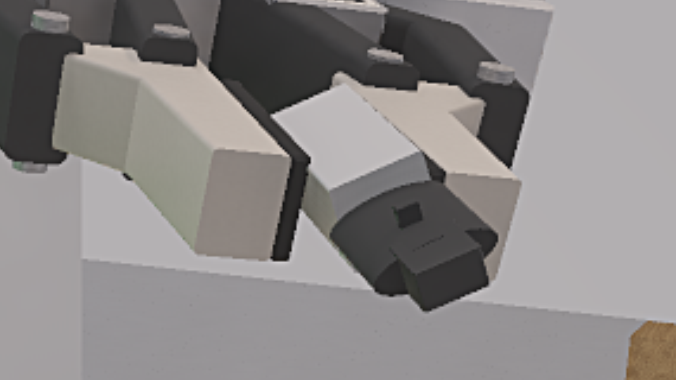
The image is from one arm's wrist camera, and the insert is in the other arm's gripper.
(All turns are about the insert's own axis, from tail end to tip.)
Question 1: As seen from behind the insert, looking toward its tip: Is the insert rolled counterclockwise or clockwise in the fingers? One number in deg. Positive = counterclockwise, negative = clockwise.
-30.0
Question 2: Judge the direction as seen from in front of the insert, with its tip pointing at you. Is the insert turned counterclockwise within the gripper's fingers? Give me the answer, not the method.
Yes
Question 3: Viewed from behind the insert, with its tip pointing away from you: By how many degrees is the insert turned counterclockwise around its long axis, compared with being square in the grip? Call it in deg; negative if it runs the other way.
-30.0
